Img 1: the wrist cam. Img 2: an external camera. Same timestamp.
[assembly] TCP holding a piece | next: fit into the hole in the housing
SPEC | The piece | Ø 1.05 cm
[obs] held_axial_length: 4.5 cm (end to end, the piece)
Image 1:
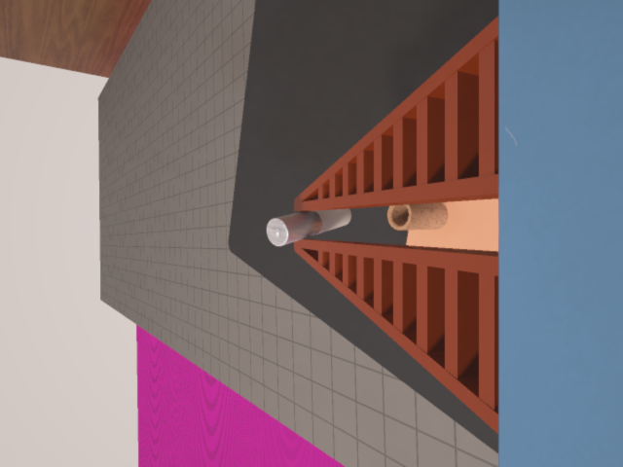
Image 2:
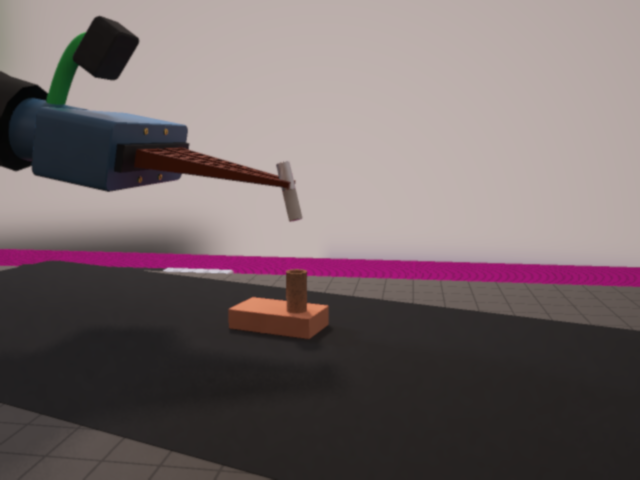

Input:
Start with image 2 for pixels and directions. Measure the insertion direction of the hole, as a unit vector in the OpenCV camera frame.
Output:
[0.00, 0.99, 0.16]
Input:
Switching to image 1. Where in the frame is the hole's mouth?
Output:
x=399, y=214
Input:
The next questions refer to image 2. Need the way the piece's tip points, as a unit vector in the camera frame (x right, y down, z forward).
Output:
[0.23, 0.97, -0.06]
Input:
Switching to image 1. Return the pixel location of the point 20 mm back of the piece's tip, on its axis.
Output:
x=315, y=221
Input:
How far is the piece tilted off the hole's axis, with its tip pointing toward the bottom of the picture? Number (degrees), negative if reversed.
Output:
-9
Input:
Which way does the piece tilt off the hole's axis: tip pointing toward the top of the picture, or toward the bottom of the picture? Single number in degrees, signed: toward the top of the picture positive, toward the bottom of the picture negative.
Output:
9
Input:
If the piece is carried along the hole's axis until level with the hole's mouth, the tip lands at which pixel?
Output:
x=399, y=214
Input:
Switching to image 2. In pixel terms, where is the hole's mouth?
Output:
x=296, y=271
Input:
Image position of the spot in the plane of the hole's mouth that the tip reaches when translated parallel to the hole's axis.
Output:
x=296, y=271
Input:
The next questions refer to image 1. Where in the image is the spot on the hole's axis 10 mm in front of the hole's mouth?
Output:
x=385, y=214
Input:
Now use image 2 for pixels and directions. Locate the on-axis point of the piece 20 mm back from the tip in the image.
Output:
x=289, y=194
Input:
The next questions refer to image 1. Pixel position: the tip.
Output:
x=341, y=214
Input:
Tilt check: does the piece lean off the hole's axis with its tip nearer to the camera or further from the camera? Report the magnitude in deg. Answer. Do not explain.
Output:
16° further
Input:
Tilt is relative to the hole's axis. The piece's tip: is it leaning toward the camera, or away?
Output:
away
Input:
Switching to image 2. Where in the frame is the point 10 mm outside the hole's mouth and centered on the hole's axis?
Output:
x=296, y=258
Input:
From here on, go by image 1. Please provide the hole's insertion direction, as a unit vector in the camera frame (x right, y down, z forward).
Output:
[0.81, -0.01, 0.59]
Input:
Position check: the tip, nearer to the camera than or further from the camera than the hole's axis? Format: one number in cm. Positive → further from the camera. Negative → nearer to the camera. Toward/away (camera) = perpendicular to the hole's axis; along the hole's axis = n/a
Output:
-0.01
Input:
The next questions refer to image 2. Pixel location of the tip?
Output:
x=295, y=220
